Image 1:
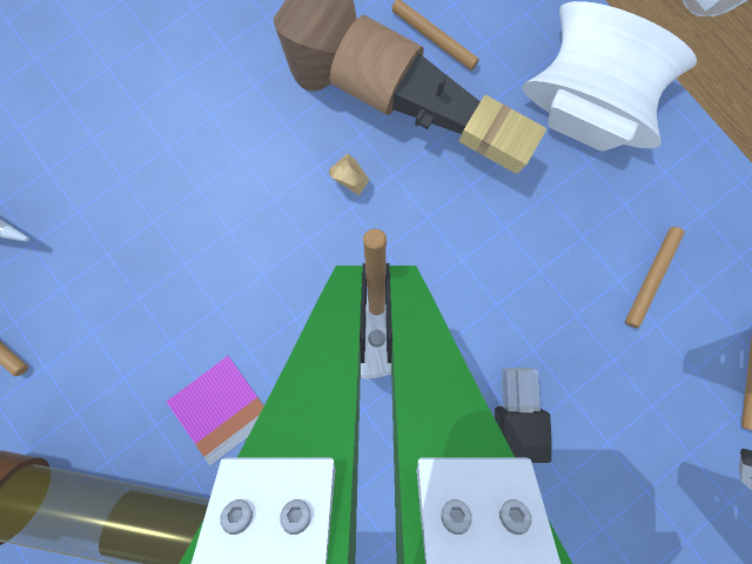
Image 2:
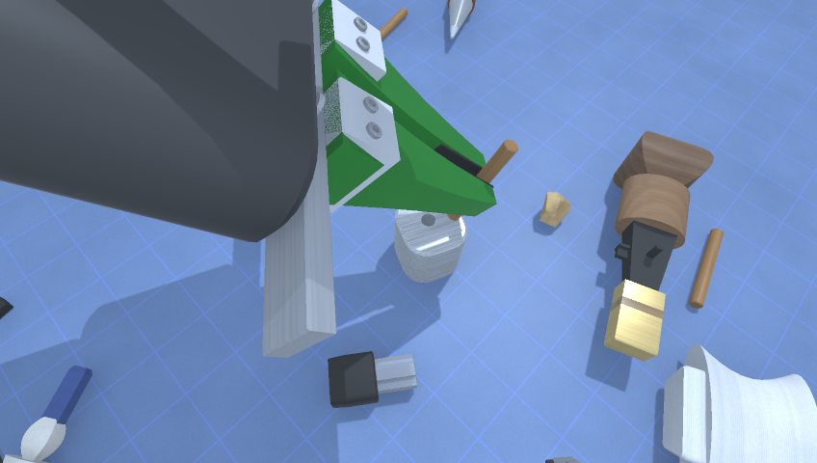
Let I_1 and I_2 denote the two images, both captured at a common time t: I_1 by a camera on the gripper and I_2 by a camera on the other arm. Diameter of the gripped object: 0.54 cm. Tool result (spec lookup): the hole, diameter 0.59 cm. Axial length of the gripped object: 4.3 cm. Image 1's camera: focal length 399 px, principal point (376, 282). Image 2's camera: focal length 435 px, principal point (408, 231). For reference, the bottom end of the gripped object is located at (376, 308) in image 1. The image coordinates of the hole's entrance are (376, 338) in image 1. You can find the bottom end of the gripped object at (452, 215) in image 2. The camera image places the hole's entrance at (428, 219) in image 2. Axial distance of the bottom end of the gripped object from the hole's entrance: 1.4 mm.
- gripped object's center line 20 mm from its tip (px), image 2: (477, 186)

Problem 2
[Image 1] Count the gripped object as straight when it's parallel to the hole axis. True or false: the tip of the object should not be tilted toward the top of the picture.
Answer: False
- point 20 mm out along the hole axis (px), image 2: (432, 191)
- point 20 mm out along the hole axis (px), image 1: (376, 341)
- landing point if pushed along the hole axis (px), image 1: (376, 308)
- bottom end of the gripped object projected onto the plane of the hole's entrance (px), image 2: (452, 217)
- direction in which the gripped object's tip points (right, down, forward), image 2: [-0.37, 0.50, 0.78]
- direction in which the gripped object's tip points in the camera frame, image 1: [0.01, 0.43, 0.90]

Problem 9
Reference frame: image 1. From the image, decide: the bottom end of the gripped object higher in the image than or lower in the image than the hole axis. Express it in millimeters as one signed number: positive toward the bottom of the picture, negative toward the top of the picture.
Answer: -9.9

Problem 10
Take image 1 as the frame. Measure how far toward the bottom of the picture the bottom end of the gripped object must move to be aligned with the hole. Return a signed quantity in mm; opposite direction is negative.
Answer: 9.9

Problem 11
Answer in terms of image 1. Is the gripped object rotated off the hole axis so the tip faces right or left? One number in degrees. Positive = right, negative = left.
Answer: 1
